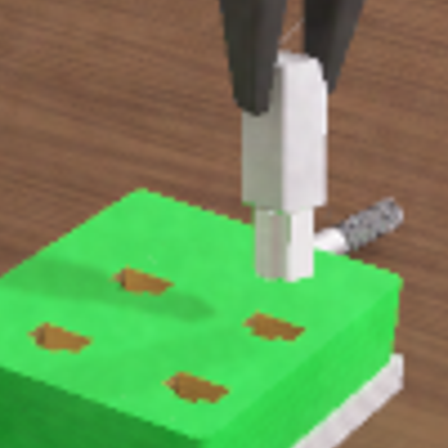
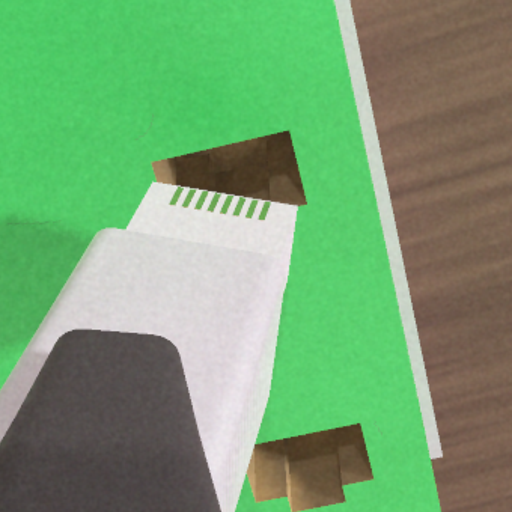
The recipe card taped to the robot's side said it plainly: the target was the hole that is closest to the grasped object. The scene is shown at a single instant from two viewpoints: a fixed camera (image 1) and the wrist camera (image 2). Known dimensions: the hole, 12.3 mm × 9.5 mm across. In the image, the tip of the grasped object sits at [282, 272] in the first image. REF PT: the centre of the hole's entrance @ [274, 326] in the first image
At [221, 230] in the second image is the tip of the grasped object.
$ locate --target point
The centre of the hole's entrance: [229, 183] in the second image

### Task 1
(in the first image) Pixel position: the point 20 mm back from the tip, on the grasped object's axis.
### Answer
[283, 180]
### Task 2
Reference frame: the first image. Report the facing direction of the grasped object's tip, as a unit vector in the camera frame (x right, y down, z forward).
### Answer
[-0.02, 0.96, 0.28]
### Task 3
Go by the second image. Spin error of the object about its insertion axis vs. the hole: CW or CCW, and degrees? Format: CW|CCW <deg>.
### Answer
CW 20
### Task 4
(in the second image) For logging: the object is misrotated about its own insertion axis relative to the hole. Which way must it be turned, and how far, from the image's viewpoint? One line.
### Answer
counterclockwise 20 degrees
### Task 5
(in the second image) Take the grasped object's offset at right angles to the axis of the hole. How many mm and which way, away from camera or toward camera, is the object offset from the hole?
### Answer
1.8 mm toward the camera.
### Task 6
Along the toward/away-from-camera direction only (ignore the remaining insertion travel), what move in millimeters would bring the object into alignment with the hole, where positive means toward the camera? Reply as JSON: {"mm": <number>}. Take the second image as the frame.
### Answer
{"mm": -1.8}
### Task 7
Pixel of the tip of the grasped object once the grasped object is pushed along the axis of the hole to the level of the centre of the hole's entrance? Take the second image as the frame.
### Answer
[221, 164]
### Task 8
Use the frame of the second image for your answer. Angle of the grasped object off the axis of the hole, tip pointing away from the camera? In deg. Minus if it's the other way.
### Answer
4
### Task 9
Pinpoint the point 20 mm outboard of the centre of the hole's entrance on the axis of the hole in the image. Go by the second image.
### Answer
[231, 302]
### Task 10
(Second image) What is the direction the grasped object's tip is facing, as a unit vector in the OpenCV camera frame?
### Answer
[0.17, -0.52, 0.84]
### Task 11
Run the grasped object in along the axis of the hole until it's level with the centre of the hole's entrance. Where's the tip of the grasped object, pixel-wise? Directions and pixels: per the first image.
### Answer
[277, 322]
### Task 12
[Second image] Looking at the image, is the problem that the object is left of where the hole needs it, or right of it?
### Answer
It's left of it.
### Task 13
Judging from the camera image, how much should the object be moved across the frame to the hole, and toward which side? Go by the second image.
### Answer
0.8 mm toward the right
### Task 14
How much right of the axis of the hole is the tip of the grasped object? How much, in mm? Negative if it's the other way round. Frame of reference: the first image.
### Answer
0.6
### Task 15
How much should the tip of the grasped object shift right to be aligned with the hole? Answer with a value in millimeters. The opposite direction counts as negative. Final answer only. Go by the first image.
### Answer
-0.6
